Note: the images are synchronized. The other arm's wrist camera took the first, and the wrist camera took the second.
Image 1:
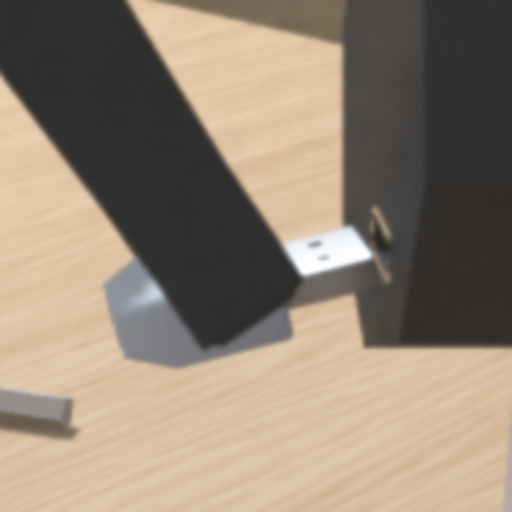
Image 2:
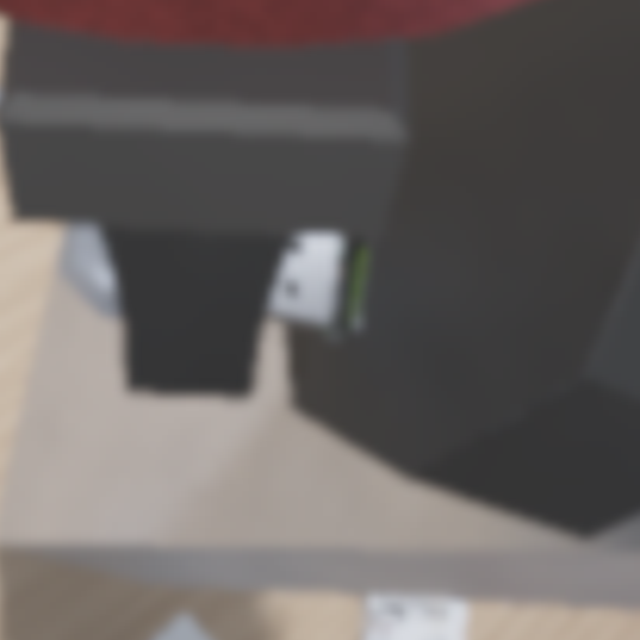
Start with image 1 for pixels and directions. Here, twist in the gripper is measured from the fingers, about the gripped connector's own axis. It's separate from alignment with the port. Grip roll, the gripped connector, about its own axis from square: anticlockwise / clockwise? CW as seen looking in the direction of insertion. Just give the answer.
Clockwise
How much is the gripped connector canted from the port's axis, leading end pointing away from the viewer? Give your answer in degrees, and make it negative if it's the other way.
-1
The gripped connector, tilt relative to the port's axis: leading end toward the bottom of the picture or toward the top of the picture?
Up
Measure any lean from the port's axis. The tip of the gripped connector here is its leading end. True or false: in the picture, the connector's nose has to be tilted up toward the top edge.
False
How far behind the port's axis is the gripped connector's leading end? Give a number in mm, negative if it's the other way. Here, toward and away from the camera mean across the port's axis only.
1
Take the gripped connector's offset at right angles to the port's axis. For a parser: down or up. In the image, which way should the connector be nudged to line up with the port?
up
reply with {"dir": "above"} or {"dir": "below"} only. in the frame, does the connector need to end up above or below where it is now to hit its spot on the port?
{"dir": "above"}
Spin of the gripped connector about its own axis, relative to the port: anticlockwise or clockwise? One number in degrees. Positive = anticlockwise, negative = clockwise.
0
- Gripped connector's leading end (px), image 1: (365, 256)
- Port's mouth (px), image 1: (381, 244)
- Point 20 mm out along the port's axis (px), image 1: (224, 244)
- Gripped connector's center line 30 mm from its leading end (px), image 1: (136, 314)
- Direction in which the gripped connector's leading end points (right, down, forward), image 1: [0.97, -0.25, 0.05]
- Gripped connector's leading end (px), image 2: (328, 280)
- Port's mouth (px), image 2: (348, 284)
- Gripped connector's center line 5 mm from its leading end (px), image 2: (291, 272)
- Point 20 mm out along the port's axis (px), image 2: (218, 229)
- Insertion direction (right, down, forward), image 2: [0.80, 0.31, 0.51]
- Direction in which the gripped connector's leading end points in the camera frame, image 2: [0.92, 0.20, 0.32]
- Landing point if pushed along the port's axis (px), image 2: (339, 285)
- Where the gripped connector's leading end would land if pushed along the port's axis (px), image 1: (380, 256)
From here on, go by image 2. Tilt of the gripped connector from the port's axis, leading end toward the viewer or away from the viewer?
Toward
